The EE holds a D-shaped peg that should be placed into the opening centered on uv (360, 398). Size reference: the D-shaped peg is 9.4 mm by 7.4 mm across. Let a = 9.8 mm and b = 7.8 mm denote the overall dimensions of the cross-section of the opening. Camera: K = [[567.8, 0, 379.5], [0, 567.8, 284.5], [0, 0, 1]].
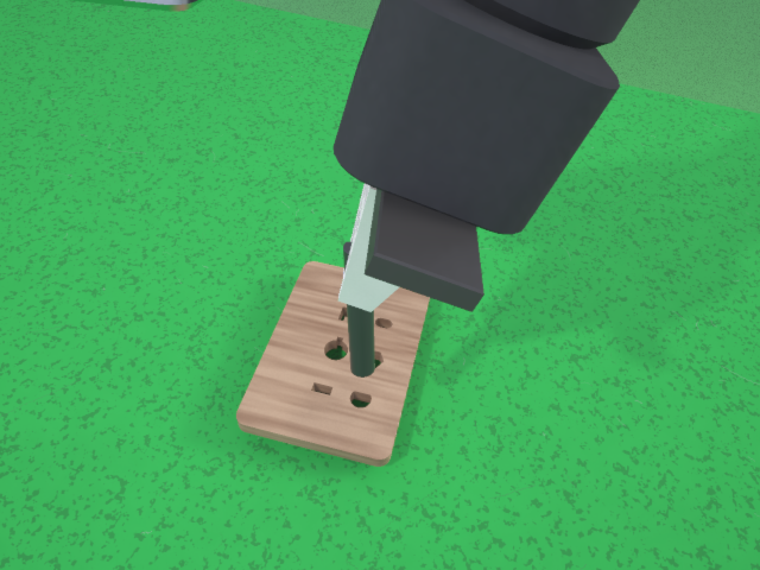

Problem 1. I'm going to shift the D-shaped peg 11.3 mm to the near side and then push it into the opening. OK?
No. That move goes the wrong way. Swing the D-shaped peg's top 3.7° right and 10.4° to the near side, pivoting on its tip. Roll it 9.8° clockwise, as seen from its top. Shift the D-shaped peg 11.3 mm to the far side. Then guide it straight in.
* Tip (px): (362, 368)
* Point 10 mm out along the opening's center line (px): (361, 387)
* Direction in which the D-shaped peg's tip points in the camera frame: [0.01, 0.78, 0.63]
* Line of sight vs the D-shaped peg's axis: 42.5°
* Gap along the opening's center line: 43.5 mm
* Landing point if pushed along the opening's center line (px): (360, 421)
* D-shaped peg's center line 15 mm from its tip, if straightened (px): (363, 346)
